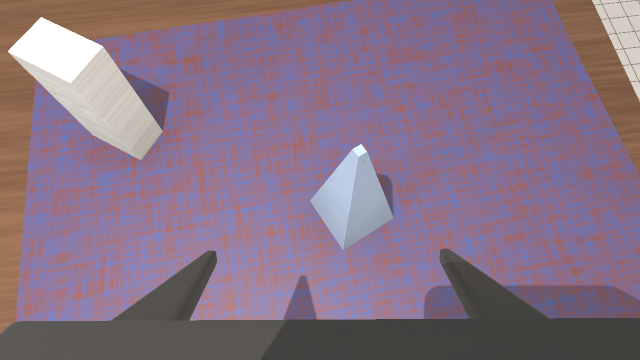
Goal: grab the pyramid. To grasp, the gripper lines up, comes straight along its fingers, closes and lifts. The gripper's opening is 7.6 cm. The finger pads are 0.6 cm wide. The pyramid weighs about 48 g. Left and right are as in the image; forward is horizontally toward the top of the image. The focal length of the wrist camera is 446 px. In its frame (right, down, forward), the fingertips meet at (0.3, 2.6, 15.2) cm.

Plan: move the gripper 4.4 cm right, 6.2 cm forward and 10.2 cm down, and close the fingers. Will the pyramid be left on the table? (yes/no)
yes
